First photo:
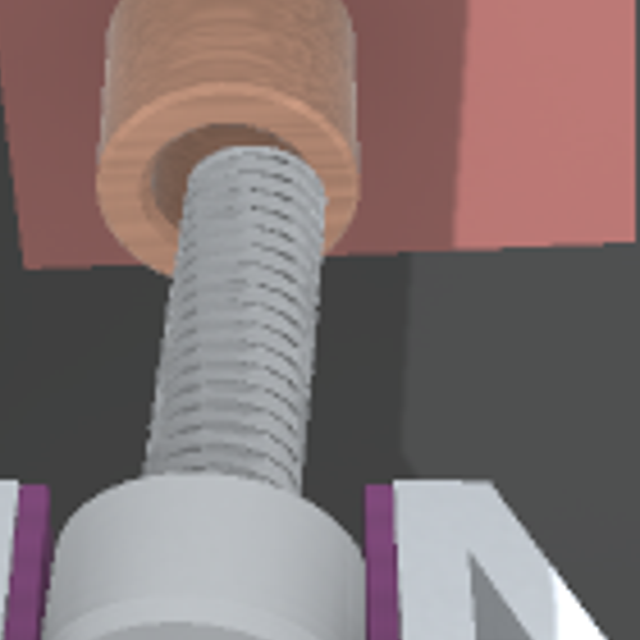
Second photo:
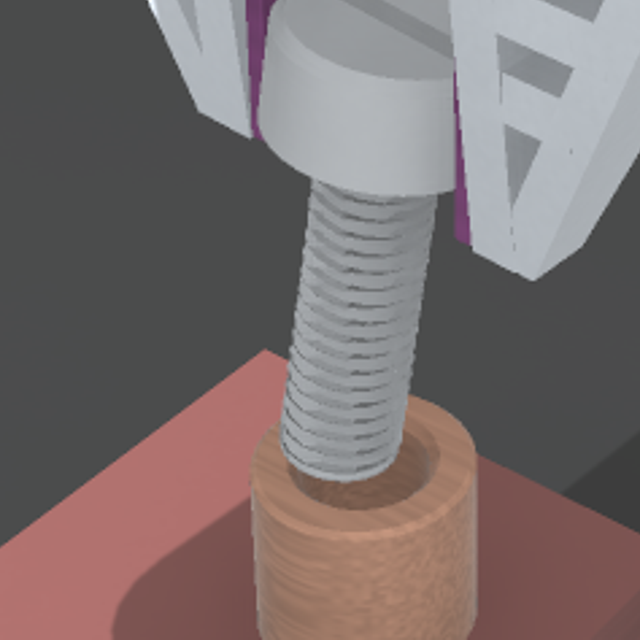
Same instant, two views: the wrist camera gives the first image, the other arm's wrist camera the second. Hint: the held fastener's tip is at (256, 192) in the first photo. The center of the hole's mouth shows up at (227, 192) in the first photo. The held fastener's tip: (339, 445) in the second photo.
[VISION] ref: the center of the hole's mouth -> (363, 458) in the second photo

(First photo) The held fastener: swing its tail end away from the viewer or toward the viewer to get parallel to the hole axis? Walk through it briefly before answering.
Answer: Tip at (256, 192)
20 mm back along its center line: (220, 494)
If it were straight, that would be at (254, 465)
The difference has a component of 32.3 px away from the viewer
At about 14.84 px/mm, that's 32.3 / 14.84 = 2.2 mm
Its tail end leans asin(2.2 / 20) = 6° that way, so its tip points toward the viewer
Answer: Toward
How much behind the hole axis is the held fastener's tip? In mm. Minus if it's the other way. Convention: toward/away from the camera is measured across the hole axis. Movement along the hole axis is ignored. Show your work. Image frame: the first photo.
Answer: The first photo: tip at (256, 192), hole at (227, 192)
The second photo: tip at (339, 445), hole at (363, 458)
Let g be the gap along the axis, d the offset away from the first photo's camera, and s the offset to the right in the first photo
s ≈ 1.6 mm
In the first photo it looks -0.1 mm out along the axis: 0.65 g + 0.76 d - 0.01 s = -0.1
In the second photo it looks -1.6 mm across the axis (right is positive): 0.71 d - 0.7 s = -1.6
Solving: g = 0.7 mm, d = -0.7 mm
Answer: -0.7
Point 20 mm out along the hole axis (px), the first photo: (222, 464)
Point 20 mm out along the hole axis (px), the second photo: (357, 206)
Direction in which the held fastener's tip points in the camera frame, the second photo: [-0.18, 0.88, 0.44]
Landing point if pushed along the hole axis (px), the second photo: (339, 452)
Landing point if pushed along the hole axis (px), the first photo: (256, 184)
